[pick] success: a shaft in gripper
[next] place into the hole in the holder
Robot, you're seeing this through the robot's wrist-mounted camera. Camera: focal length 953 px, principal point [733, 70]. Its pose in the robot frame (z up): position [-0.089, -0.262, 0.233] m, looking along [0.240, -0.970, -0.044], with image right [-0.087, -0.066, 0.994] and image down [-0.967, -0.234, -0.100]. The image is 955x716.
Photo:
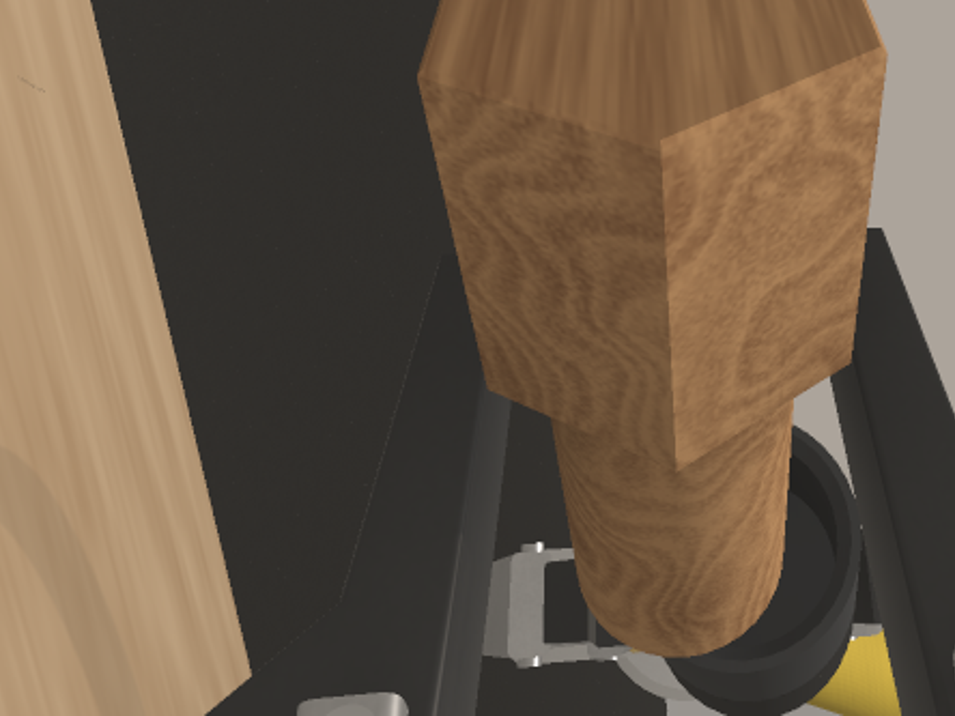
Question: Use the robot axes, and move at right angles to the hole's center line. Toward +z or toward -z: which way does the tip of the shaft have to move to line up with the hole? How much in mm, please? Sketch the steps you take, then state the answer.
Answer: Move to the right ≈ 8.3 mm, along [0.22, -0.15, 0.96]
Move further from the camera ≈ 2.4 mm, along [0.85, -0.45, -0.27]
z: 8.3 × 0.96 + 2.4 × -0.27 = 7.3 mm
Answer: 7.3 mm +z

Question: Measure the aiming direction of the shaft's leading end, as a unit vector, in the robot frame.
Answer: [-0.65, -0.75, -0.11]

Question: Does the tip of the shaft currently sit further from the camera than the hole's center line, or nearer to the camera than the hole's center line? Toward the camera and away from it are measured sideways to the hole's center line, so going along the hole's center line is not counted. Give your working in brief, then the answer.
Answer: Leading end at [680, 546], hole at [738, 531]
Gap along the axis ≈ 10.9 mm
Pushed straight in, it lands at [688, 569]
Its miss has a component of 18.1 px nearer to the camera
Scale that way ≈ 7.39 px/mm
Offset = 18.1 / 7.39 = 2.4 mm
Answer: Nearer

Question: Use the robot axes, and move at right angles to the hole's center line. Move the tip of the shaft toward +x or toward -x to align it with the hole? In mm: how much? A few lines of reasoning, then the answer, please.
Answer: Move to the right ≈ 8.3 mm, along [0.22, -0.15, 0.96]
Move further from the camera ≈ 2.4 mm, along [0.85, -0.45, -0.27]
x: 8.3 × 0.22 + 2.4 × 0.85 = 3.9 mm
Answer: 3.9 mm +x

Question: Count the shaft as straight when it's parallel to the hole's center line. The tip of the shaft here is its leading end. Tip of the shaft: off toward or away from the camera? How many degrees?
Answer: Toward, 11°

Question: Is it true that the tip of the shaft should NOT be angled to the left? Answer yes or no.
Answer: yes

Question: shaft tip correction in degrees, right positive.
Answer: 8

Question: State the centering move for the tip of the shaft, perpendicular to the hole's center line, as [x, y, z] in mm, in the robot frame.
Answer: [3.9, -2.4, 7.4]

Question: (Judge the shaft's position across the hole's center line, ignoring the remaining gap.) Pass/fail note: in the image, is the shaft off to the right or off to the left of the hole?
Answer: Off to the left

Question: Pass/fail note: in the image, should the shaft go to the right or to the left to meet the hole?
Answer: To the right

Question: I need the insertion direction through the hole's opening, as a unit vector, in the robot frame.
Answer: [-0.47, -0.88, -0.03]

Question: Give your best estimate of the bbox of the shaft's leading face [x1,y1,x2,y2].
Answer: [576, 454, 782, 657]

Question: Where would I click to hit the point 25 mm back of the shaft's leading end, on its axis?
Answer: [674, 434]

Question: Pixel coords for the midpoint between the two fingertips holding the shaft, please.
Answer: [667, 285]

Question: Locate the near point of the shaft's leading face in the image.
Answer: [710, 651]
